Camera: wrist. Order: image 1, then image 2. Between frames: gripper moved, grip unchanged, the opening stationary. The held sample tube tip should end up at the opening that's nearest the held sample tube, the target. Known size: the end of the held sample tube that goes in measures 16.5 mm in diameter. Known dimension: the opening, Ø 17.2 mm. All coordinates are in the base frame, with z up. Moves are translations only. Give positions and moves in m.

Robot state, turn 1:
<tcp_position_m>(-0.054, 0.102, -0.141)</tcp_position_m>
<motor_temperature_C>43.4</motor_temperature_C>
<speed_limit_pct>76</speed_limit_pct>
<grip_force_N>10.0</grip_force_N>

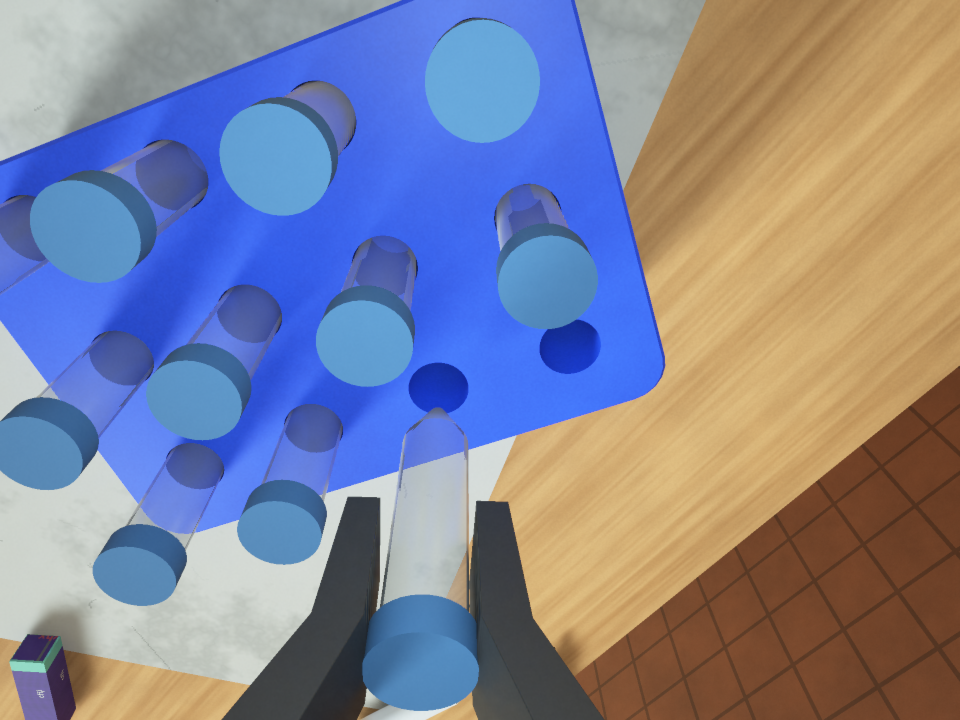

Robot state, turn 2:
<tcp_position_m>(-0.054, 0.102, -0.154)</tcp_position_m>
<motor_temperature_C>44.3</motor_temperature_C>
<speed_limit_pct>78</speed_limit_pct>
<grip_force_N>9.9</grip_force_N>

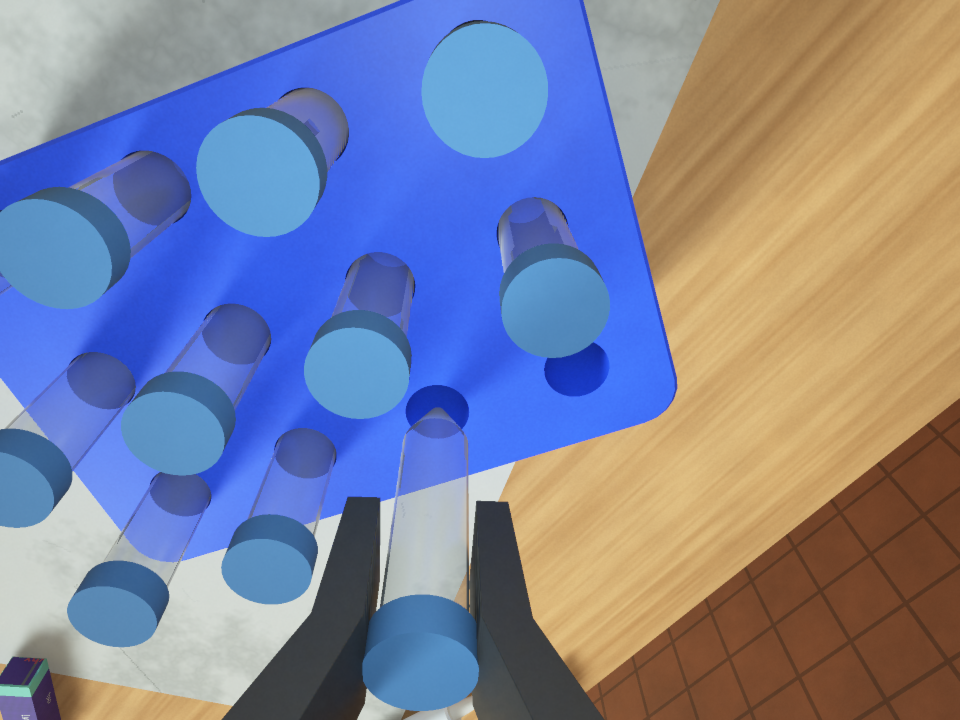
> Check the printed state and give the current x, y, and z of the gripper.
(-0.054, 0.102, -0.154)
